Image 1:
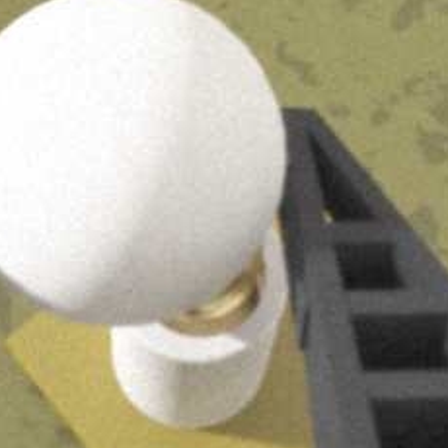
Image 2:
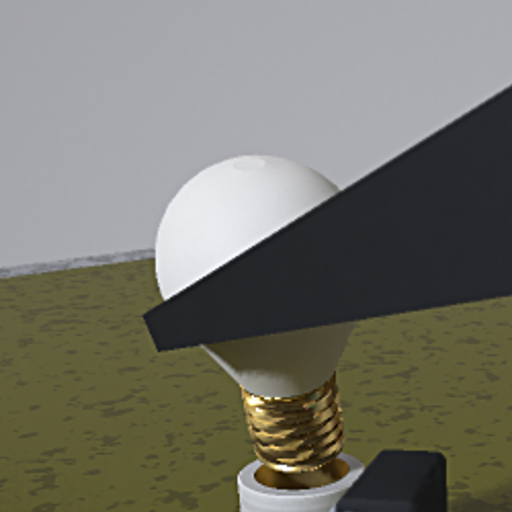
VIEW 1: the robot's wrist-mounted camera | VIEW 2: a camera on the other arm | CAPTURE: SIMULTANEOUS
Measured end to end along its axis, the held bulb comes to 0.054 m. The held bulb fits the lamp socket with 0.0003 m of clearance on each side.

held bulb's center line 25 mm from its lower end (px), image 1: (150, 193)
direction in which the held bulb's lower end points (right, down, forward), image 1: [0.24, 0.49, 0.84]
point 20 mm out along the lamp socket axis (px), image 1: (207, 207)
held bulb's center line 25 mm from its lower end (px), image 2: (279, 330)
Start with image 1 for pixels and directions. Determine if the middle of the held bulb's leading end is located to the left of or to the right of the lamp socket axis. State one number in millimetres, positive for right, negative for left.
0.0
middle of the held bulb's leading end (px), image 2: (300, 446)
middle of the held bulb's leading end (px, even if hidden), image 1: (201, 257)
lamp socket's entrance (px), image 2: (302, 471)
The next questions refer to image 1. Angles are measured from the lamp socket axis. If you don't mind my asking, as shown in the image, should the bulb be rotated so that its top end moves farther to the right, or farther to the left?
Its top end should move 15° farther to the right.
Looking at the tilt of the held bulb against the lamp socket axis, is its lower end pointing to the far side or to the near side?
far side
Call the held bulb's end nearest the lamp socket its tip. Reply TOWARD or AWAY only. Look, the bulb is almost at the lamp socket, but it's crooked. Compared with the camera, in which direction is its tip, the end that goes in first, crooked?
AWAY
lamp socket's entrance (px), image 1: (199, 271)
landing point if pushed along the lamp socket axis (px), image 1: (199, 272)
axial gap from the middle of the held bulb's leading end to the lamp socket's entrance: 5.1 mm
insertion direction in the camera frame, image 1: [-0.04, 0.59, 0.81]
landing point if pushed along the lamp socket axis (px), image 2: (302, 471)
